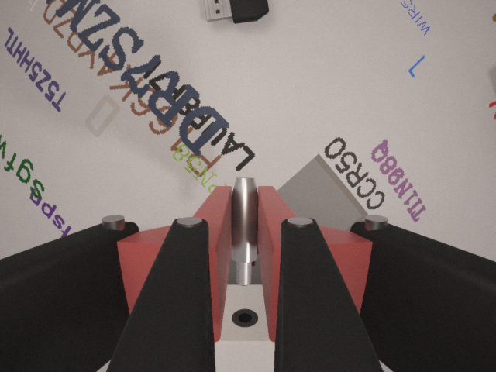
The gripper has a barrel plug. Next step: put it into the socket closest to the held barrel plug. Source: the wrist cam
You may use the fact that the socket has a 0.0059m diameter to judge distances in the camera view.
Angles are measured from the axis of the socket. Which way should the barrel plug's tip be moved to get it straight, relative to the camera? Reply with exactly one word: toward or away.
away

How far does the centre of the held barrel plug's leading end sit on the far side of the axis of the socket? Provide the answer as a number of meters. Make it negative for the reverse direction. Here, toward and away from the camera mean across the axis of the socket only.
-0.0016

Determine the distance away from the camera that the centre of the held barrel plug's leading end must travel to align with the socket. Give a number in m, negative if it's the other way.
0.0016

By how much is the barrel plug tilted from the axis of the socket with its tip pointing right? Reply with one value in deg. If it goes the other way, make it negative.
-1
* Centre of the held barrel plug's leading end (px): (243, 283)
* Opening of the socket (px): (245, 317)
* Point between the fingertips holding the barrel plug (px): (244, 214)
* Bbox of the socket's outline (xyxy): [238, 313, 251, 322]
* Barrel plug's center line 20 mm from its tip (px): (244, 234)
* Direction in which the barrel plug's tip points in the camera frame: [-0.01, 0.99, 0.12]
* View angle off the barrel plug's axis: 62 degrees
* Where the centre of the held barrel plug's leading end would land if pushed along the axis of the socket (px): (244, 320)
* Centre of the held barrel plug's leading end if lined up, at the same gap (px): (245, 281)
